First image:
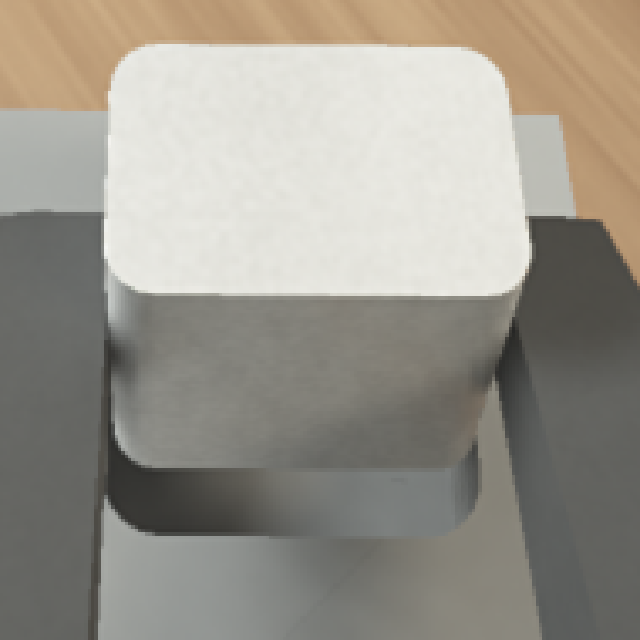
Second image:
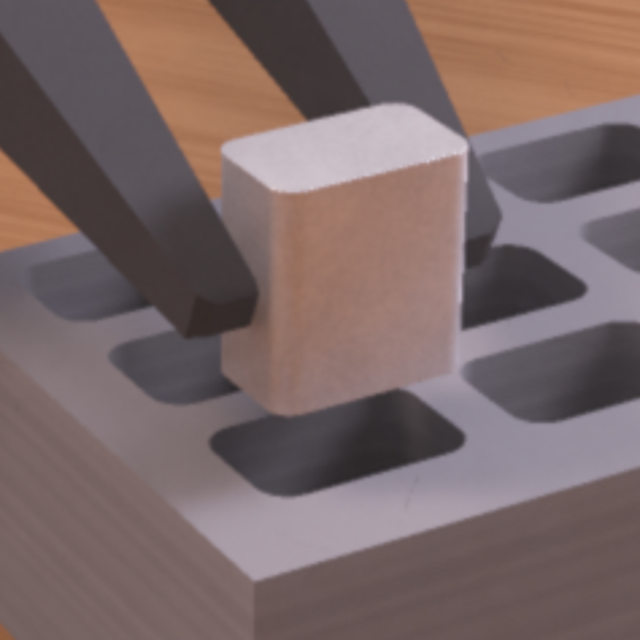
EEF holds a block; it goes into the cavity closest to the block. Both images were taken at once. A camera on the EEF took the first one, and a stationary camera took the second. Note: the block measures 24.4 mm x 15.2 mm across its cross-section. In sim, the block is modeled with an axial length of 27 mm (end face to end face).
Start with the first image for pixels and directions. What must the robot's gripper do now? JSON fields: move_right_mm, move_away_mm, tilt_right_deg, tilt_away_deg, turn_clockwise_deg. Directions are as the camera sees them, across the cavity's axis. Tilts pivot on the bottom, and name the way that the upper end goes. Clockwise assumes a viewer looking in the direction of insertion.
{"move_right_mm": 0.2, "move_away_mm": 0.2, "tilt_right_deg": 0, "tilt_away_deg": 0, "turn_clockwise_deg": 0}
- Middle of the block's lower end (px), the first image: (291, 348)
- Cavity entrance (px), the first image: (287, 397)
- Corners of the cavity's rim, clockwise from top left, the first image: (107, 270), (458, 274), (488, 538), (97, 534)
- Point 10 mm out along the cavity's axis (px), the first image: (294, 341)
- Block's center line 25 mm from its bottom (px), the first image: (311, 176)
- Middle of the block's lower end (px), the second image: (339, 366)
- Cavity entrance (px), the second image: (337, 440)
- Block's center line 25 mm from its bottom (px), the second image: (344, 160)
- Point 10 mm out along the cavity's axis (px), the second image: (338, 361)
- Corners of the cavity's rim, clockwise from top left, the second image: (194, 436), (396, 380), (480, 444), (273, 504)
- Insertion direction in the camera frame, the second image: [0.03, 0.85, 0.52]
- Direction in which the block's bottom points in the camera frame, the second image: [0.03, 0.85, 0.52]
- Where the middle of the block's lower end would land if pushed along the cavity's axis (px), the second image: (337, 439)
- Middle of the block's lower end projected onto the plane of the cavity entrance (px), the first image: (284, 400)
